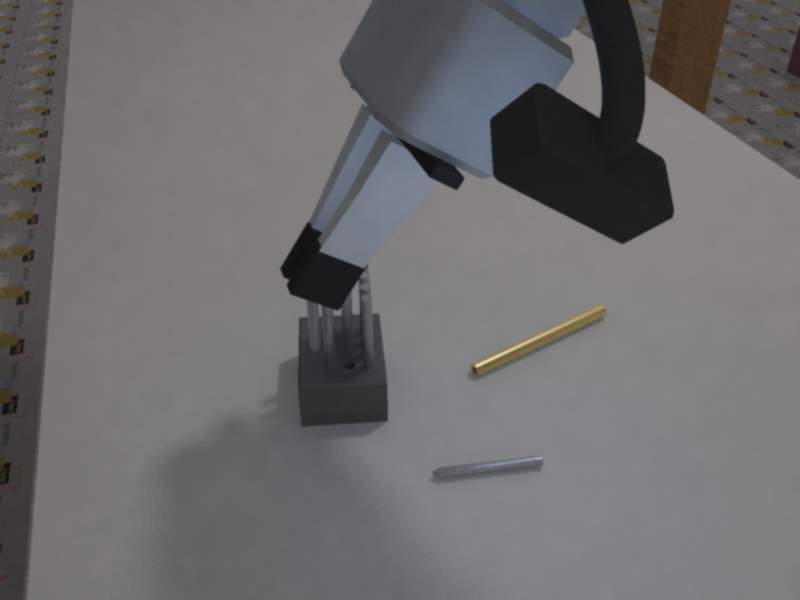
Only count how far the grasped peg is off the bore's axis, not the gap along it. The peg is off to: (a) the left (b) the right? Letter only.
a
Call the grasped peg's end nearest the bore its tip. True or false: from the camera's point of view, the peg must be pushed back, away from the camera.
True
